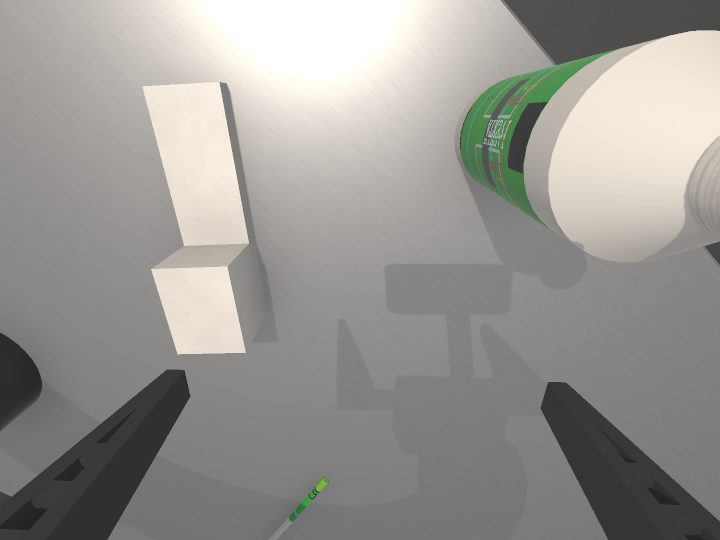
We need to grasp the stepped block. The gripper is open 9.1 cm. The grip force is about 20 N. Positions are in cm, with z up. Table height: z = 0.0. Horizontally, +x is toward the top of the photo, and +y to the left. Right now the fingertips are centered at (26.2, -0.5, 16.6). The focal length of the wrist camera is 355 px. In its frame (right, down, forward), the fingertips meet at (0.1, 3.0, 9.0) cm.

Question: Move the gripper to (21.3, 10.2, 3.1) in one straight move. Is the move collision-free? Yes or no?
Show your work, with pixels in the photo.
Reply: Path of the gripper's tip: (364, 389) to (207, 298)
Height above the table: 16.6 cm to 3.1 cm
Nothing is in the way.
Answer: Yes

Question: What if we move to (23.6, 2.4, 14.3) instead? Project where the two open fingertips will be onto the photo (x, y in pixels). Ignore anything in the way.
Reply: (152, 393) and (412, 402)

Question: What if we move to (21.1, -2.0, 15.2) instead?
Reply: (277, 469) and (539, 479)

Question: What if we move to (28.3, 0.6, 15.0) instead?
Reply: (158, 281) and (489, 290)

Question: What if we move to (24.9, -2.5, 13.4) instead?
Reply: (293, 348) and (552, 356)

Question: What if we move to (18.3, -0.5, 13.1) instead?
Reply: (260, 468) and (470, 476)

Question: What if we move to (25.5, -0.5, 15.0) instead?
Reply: (217, 363) and (515, 373)

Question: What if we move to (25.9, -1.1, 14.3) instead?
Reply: (240, 339) and (525, 348)
